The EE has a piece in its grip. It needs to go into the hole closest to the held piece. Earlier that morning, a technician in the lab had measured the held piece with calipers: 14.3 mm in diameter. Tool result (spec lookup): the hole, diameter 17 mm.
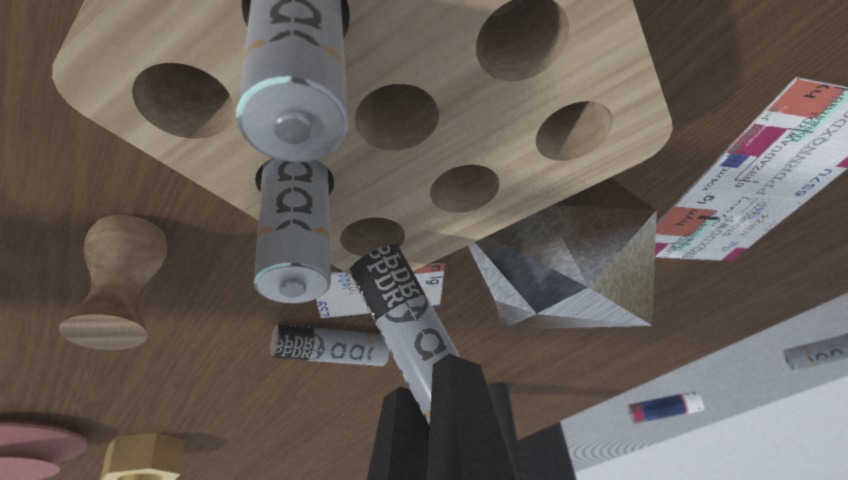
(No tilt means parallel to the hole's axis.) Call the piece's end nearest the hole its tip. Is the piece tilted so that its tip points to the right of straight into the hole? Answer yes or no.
no

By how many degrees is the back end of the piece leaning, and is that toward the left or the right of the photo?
22°, toward the right.

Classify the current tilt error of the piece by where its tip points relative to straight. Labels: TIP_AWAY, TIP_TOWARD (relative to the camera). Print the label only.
TIP_TOWARD

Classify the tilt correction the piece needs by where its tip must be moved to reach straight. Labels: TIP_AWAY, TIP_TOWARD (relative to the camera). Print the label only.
TIP_AWAY

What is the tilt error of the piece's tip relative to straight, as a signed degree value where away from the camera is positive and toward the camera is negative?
-19°

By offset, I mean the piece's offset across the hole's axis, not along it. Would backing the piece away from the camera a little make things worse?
Yes

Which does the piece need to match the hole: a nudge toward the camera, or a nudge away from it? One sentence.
It needs a nudge toward the camera.

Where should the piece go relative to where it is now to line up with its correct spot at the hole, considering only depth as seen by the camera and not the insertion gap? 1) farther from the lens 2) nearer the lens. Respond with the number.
2
